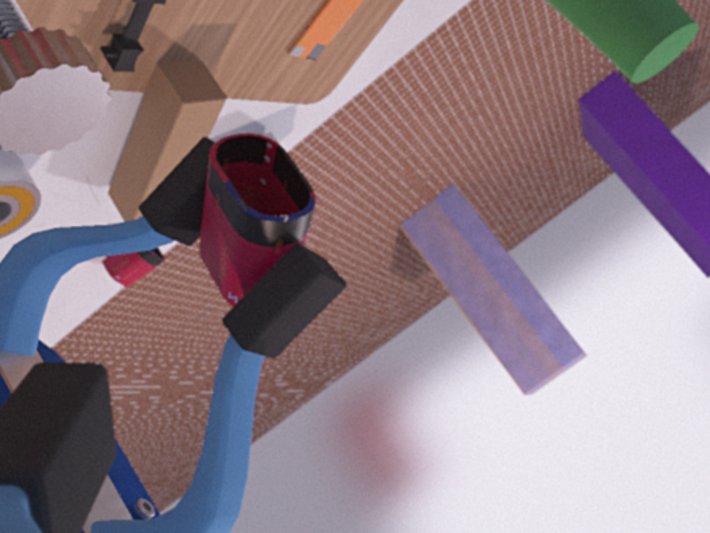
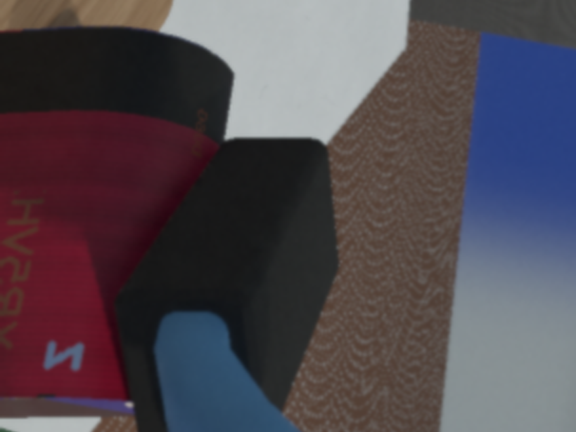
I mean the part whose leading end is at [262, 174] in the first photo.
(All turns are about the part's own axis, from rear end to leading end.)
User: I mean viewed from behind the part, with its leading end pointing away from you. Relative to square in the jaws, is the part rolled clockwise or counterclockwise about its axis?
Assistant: Counterclockwise
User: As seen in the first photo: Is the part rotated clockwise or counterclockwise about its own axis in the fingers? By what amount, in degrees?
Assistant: 7° clockwise
